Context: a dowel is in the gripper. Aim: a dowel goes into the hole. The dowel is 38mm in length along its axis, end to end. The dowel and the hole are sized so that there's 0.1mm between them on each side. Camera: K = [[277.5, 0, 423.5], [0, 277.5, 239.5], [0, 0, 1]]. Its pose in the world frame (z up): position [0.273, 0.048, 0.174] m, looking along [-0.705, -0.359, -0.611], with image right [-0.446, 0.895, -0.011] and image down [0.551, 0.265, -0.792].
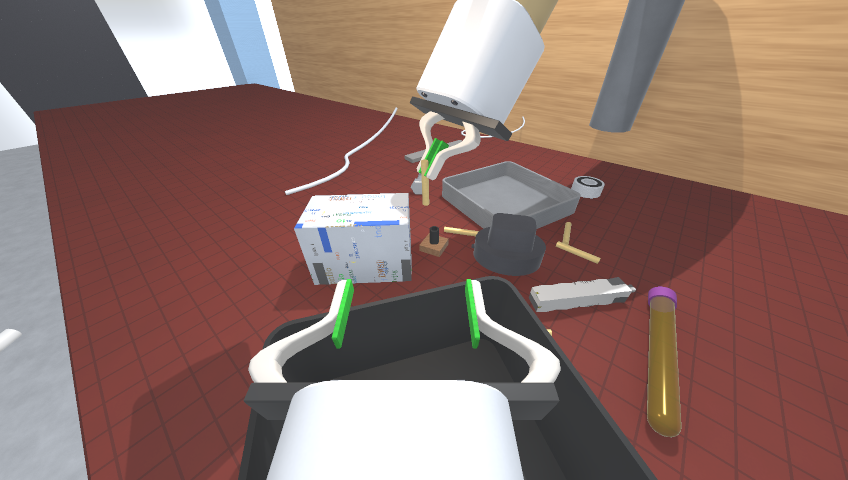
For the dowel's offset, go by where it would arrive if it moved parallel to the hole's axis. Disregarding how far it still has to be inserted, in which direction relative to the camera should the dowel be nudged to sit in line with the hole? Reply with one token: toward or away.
away
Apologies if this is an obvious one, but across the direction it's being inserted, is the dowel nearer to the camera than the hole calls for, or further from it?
nearer
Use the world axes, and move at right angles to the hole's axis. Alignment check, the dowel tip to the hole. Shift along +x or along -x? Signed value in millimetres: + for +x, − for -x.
-8
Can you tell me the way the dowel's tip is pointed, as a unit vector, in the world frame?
[-0.02, 0.01, -1.00]
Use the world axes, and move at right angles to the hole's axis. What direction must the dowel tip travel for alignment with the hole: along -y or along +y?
+y
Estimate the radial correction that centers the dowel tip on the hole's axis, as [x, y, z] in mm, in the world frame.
[-8.4, 4.5, 0.0]
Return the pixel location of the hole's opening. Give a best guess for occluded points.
(434,228)
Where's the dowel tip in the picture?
(426,203)
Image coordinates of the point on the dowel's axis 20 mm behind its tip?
(425,182)
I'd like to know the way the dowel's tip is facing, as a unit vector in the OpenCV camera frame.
[0.03, 0.78, 0.62]
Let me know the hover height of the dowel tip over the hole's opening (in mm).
30
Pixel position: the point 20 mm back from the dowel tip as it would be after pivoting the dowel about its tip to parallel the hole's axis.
(425,182)
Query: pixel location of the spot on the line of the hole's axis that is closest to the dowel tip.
(434,200)
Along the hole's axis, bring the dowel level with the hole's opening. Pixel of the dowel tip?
(426,232)
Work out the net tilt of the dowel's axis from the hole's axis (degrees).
2
